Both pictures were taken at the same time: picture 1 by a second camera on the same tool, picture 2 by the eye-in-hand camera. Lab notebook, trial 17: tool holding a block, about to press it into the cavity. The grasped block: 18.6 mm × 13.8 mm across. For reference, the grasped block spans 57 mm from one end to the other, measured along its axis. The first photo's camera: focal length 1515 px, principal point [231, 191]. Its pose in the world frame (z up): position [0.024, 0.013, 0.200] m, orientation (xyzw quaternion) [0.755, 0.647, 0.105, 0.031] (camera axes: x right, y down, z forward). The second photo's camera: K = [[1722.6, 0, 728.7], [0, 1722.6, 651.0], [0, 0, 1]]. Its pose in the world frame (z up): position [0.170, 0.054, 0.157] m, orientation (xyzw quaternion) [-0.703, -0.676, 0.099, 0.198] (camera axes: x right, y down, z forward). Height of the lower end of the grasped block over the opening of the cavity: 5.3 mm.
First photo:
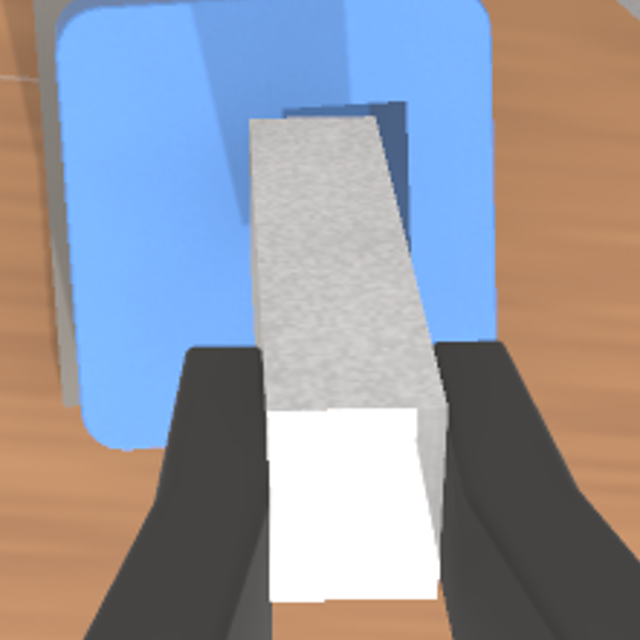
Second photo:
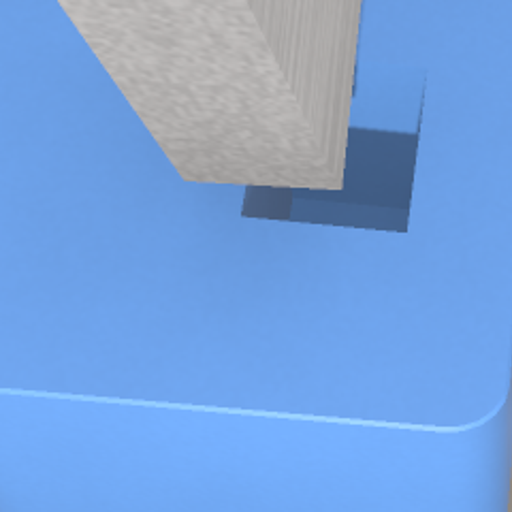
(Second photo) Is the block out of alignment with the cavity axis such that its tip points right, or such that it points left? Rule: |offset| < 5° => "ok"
Right

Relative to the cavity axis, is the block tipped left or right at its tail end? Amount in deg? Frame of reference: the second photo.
Left, 10°

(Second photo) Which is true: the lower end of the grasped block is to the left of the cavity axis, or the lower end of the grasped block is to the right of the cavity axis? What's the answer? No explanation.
Left

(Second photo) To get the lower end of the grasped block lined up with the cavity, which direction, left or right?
Right

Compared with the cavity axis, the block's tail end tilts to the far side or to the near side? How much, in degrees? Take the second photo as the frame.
Near side, 13°

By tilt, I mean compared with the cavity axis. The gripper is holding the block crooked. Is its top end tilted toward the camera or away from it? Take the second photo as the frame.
toward

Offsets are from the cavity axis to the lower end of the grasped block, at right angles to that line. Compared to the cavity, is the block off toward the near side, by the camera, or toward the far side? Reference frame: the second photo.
Toward the far side, 1.8 mm.

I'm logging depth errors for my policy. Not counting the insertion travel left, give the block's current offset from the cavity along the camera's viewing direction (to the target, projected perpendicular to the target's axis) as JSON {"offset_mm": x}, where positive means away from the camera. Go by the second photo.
{"offset_mm": 1.8}

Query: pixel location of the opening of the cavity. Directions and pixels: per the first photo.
[347, 187]

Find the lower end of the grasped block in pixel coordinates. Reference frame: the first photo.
[311, 193]

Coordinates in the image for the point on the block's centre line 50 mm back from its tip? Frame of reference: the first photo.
[347, 457]

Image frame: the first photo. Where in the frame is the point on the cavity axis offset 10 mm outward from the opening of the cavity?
[365, 203]

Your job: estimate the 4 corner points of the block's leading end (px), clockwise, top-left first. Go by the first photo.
[249, 118], [375, 116], [370, 264], [250, 266]

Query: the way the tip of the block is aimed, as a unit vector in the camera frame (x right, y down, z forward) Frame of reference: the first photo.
[-0.01, -0.44, 0.90]

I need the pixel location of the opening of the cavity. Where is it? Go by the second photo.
[337, 139]

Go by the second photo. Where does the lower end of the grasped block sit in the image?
[274, 87]

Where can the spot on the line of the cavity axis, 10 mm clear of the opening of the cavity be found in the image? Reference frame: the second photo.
[328, 61]

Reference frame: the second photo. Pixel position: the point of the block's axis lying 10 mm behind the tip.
[243, 28]

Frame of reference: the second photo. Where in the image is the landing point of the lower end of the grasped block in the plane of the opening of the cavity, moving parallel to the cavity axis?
[280, 128]

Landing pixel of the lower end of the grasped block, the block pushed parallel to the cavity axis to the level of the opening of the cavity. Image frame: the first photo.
[303, 184]

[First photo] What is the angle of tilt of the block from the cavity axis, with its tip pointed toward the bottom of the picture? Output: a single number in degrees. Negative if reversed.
-15

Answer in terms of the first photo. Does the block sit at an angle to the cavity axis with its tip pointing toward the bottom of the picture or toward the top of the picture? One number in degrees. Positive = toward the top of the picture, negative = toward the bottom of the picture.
15

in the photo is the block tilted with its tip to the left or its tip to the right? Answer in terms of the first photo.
right

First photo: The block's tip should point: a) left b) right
a
